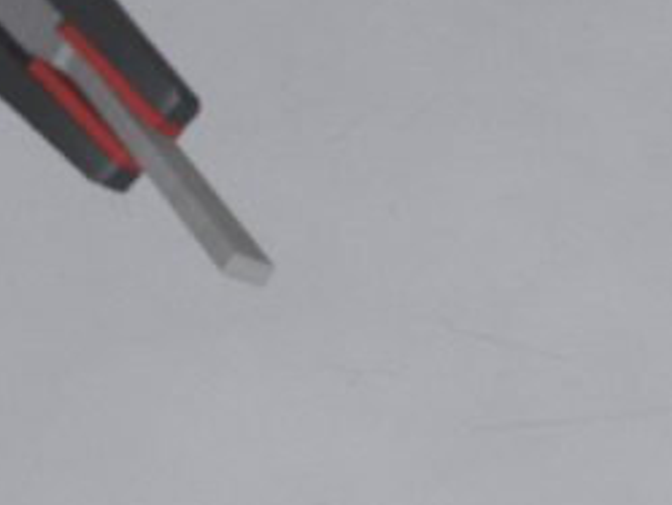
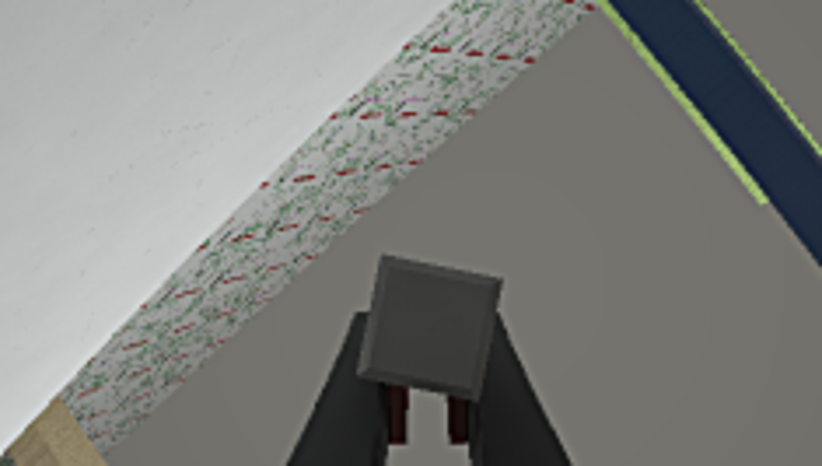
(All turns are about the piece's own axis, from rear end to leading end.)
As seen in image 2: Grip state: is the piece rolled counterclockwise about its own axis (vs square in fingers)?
no

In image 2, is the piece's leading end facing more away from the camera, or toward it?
away
